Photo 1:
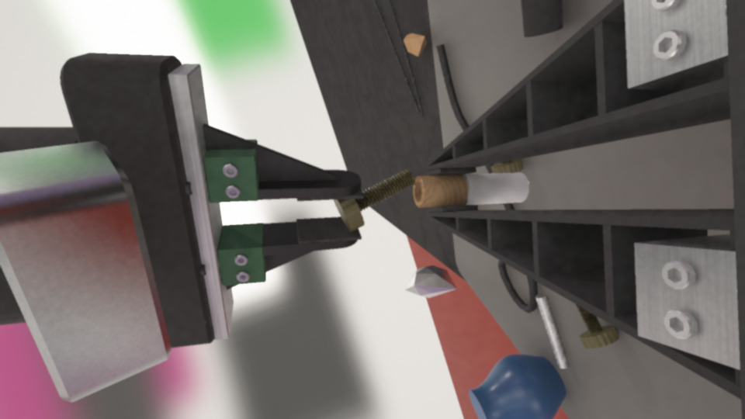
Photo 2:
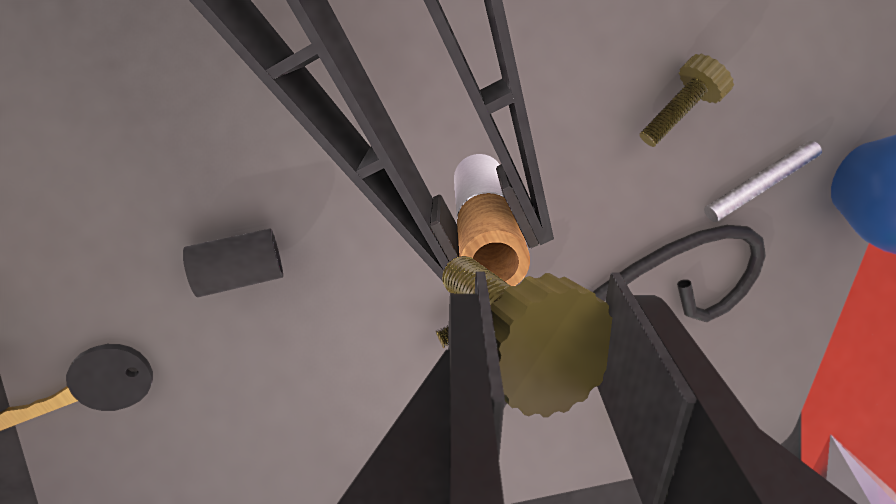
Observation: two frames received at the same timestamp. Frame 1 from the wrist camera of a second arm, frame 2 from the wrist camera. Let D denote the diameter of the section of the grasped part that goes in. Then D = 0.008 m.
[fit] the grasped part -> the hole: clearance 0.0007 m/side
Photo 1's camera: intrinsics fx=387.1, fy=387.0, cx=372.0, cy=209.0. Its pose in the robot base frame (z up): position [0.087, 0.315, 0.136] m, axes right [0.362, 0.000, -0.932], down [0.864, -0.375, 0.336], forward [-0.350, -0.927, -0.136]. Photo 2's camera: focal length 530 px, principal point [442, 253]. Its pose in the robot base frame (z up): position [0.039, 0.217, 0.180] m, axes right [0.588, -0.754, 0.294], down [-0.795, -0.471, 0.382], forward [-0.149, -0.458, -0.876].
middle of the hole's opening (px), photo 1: [417, 191]
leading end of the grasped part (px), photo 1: [411, 176]
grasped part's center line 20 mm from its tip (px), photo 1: [370, 196]
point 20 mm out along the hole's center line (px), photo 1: [373, 193]
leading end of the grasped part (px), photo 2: [460, 274]
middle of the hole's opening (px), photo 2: [495, 263]
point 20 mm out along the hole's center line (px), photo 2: [506, 321]
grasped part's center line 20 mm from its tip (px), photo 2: [509, 315]
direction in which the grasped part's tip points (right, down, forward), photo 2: [-0.36, -0.28, 0.89]
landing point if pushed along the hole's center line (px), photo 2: [459, 265]
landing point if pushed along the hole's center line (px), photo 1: [419, 176]
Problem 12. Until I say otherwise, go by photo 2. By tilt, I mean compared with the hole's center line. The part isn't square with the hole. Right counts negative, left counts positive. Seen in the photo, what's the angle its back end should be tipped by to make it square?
22°
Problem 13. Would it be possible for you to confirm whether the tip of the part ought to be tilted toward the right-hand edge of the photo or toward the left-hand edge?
It ought to be tilted toward the right-hand edge.
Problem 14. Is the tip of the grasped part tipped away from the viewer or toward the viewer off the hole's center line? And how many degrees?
7 deg away
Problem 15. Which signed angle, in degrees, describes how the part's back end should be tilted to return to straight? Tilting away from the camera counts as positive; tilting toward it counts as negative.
+7°
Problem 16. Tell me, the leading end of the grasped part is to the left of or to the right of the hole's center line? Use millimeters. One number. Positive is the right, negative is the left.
-7.0
